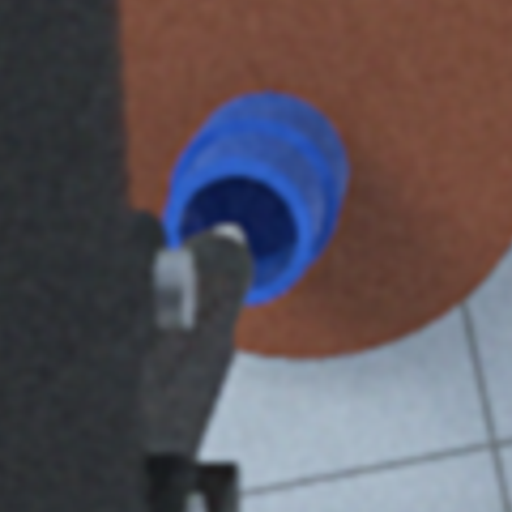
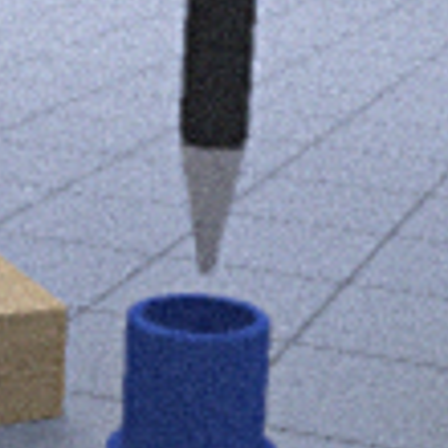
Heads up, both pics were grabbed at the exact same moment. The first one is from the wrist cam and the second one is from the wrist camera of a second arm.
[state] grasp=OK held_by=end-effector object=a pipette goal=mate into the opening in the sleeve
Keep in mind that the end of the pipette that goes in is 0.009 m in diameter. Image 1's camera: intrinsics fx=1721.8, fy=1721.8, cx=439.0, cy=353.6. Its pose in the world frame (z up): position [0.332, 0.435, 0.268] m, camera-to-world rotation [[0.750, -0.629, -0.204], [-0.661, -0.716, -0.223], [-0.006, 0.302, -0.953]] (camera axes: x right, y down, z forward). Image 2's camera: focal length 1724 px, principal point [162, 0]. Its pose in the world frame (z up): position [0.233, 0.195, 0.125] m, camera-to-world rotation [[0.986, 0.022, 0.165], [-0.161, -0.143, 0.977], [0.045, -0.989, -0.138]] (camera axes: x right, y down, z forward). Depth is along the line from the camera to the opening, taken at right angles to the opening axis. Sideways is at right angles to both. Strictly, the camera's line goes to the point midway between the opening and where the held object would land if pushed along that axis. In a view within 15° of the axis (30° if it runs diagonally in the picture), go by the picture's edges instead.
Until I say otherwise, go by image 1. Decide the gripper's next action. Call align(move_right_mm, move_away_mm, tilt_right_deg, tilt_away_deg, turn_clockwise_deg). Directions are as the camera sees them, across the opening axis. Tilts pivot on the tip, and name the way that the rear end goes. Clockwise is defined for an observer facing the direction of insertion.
align(0.7, 1.3, 0, 0, 0)
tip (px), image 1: [232, 232]
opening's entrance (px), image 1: [237, 233]
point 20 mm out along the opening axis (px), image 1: [218, 273]
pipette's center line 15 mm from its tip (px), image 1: [217, 262]
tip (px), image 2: [205, 273]
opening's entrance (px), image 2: [198, 314]
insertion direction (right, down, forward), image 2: [-0.05, 0.99, 0.14]
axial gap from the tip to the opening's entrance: 5.4 mm
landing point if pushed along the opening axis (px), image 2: [203, 312]
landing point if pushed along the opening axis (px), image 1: [237, 222]

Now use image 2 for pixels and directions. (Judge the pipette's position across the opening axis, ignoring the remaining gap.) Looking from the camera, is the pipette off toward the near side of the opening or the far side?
Far side

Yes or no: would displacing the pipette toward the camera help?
Yes
